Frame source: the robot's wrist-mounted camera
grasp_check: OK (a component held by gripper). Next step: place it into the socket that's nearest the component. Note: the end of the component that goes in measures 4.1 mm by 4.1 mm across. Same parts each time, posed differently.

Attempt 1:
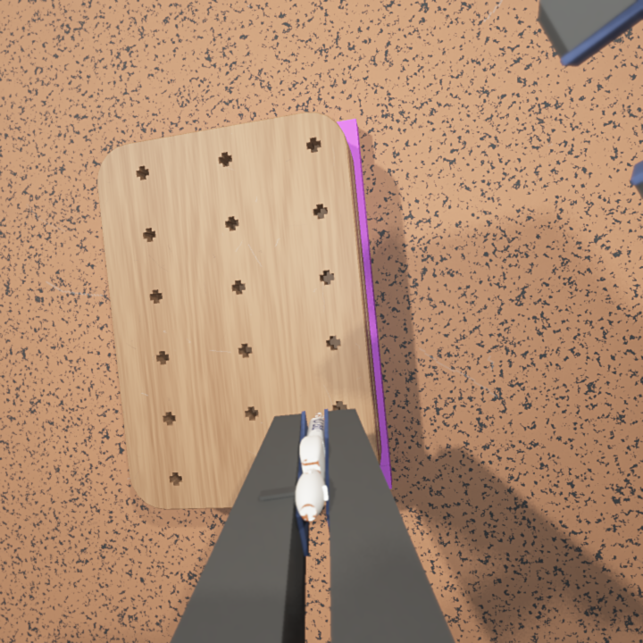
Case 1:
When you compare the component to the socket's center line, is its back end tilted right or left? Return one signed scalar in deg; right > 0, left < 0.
8
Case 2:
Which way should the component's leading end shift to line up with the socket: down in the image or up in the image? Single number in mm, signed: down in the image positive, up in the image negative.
-1.1
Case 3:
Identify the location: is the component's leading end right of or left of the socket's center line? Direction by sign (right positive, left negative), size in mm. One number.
-4.5
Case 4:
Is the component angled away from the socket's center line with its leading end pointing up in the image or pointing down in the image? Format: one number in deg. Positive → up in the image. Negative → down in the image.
4
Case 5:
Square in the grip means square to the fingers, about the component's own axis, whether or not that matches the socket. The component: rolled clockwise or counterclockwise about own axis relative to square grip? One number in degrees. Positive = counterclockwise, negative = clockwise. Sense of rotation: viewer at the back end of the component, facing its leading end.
3
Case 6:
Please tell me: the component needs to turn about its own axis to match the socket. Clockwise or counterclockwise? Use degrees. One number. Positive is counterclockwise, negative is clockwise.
-3

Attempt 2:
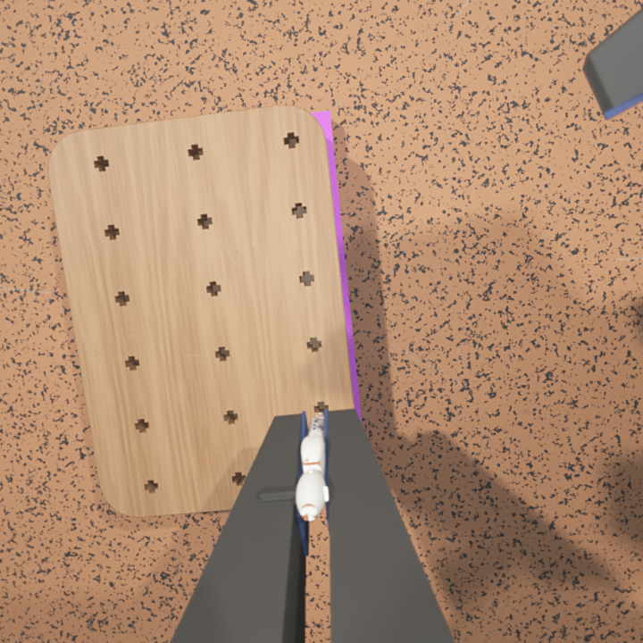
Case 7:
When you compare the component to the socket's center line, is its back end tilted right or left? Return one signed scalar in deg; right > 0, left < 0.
0
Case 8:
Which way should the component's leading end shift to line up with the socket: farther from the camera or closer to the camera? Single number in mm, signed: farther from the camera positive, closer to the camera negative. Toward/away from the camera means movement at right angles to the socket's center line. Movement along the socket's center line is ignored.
0.0
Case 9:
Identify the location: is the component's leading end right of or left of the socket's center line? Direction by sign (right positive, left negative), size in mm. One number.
0.0
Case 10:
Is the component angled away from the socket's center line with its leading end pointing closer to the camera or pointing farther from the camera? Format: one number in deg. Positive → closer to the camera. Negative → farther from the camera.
0
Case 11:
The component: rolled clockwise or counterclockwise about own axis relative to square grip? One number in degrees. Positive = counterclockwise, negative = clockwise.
0
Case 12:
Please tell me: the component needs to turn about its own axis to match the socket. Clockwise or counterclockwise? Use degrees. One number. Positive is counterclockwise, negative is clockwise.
0

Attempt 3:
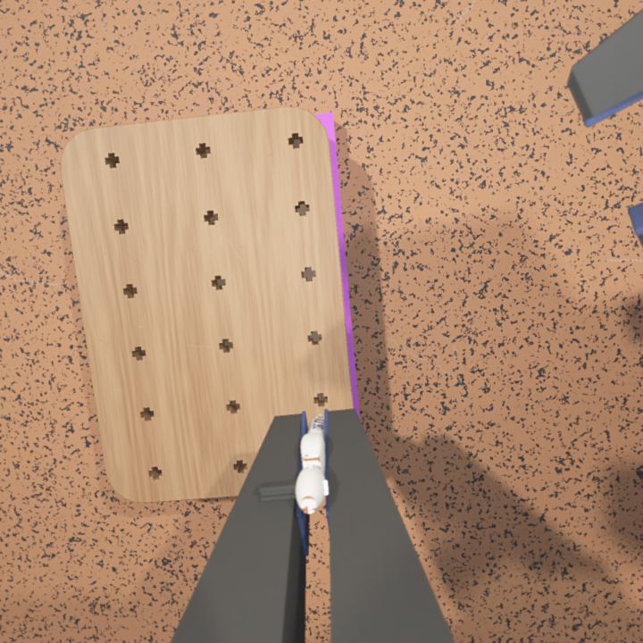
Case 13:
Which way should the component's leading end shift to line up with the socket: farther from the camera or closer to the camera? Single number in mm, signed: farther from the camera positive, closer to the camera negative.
-1.7
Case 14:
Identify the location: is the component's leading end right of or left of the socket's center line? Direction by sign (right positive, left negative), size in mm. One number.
0.5
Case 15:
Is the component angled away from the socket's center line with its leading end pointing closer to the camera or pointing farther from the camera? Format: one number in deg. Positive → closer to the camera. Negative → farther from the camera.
-2
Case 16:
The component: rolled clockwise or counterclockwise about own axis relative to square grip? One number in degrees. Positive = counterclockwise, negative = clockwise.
0
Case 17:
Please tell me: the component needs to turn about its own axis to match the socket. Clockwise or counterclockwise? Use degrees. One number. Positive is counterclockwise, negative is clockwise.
-1

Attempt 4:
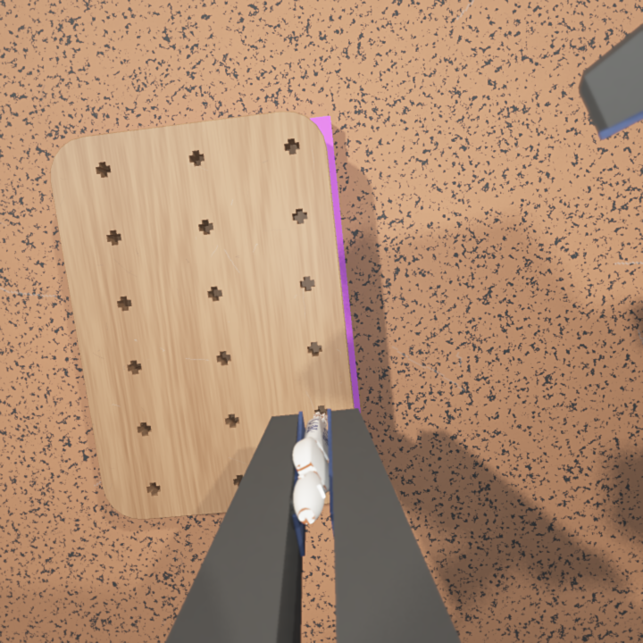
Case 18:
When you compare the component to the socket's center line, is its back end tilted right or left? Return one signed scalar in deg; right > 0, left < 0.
0
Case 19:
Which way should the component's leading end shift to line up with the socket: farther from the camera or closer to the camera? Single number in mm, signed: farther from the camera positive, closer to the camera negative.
1.9
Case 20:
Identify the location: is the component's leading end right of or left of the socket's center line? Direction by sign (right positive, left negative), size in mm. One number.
-0.4
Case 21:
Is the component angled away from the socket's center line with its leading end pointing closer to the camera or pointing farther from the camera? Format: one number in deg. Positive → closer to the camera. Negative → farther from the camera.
1
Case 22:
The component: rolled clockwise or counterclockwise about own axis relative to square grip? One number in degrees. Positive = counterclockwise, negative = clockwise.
23
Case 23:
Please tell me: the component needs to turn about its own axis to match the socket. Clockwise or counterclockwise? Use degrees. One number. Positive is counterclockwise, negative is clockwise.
-23

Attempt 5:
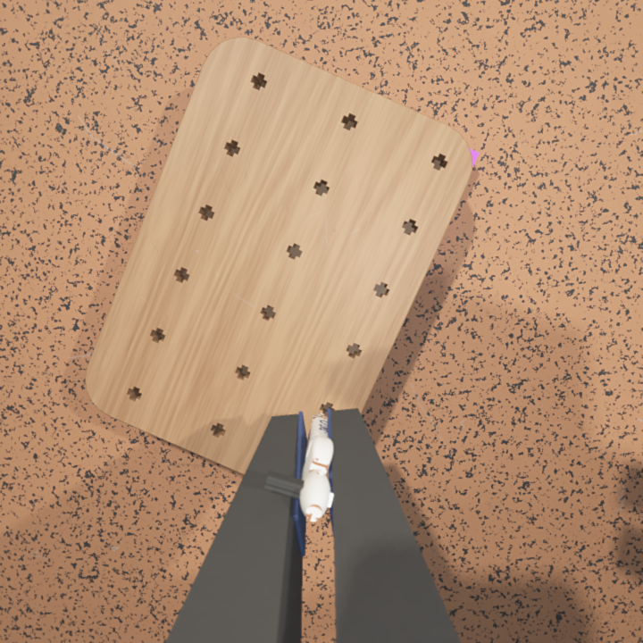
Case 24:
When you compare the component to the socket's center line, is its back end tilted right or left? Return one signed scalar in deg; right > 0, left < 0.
1
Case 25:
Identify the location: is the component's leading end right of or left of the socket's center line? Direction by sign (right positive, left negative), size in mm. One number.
-2.2
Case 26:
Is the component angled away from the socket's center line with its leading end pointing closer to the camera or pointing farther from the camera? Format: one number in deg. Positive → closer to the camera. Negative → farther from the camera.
0
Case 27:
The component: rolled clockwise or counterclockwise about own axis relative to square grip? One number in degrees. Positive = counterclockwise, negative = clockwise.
-24
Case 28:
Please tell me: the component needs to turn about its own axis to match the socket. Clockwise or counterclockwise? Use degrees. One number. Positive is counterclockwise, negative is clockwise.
-6

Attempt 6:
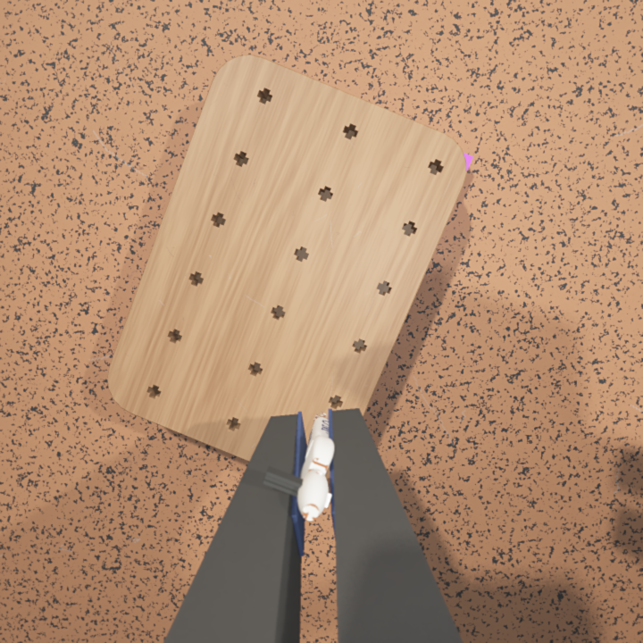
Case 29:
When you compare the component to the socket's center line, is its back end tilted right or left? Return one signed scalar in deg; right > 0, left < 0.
0
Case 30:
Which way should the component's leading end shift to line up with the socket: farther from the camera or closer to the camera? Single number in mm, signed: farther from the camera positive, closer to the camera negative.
0.3
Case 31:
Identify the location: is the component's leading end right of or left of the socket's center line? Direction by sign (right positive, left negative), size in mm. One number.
-4.1
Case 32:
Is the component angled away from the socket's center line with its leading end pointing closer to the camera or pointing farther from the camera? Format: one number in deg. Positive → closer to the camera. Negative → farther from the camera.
0
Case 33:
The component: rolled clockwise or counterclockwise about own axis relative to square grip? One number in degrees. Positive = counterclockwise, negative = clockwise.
-27
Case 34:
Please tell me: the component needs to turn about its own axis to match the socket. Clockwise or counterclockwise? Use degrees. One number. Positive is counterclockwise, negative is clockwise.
-1
